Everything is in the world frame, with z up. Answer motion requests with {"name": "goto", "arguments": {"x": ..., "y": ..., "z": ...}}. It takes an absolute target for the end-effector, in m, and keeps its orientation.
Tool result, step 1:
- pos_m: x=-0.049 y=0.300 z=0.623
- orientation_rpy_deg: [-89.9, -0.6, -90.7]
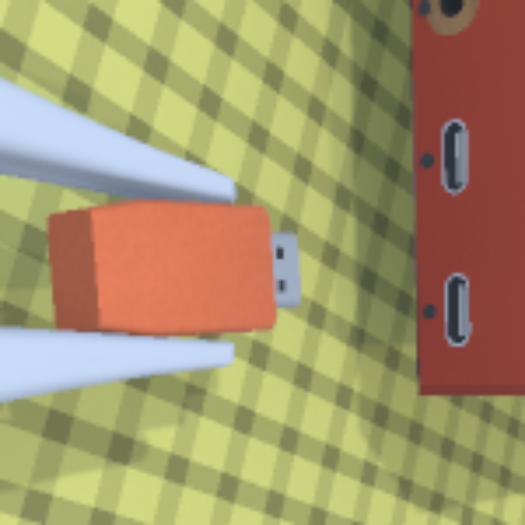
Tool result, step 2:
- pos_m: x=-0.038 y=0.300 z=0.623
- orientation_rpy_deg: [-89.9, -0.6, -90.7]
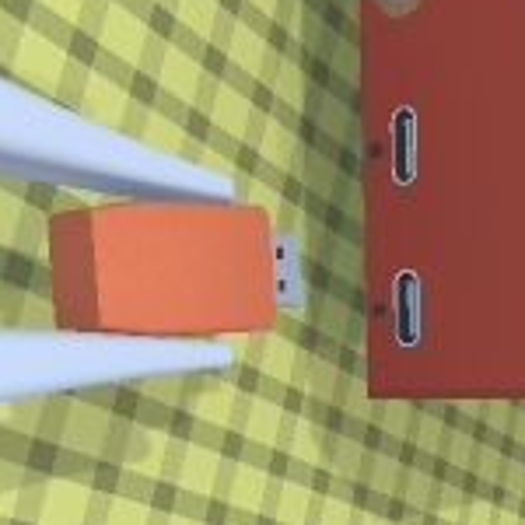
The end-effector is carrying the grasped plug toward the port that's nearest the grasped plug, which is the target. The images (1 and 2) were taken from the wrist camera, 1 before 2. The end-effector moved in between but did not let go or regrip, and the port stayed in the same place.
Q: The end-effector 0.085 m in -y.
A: {"name": "goto", "arguments": {"x": -0.038, "y": 0.215, "z": 0.623}}
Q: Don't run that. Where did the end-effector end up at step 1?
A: x=-0.049 y=0.300 z=0.623
